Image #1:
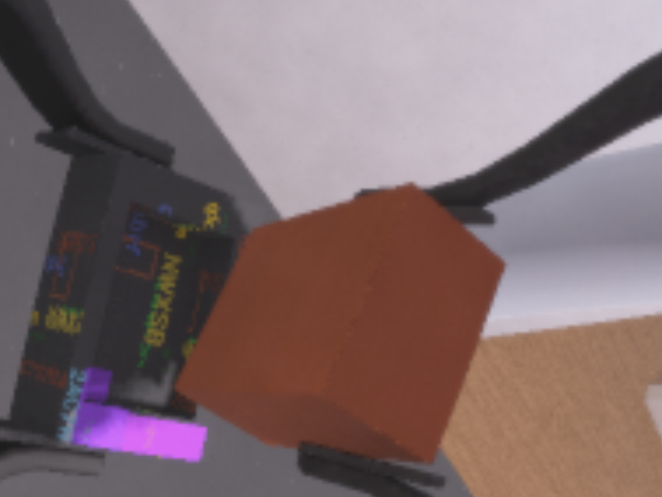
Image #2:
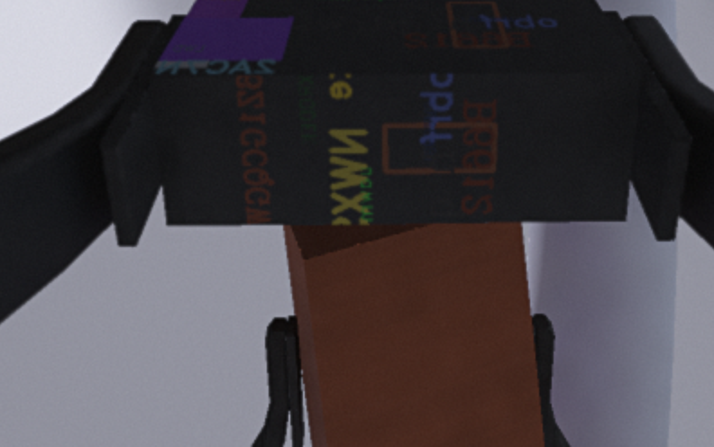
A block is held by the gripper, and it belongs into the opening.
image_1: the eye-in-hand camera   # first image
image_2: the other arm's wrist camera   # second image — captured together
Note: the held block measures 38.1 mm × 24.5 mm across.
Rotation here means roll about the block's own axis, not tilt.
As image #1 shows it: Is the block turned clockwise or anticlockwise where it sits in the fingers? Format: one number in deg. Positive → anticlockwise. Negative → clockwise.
-18
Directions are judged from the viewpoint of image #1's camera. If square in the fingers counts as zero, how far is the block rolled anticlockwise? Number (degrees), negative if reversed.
-18
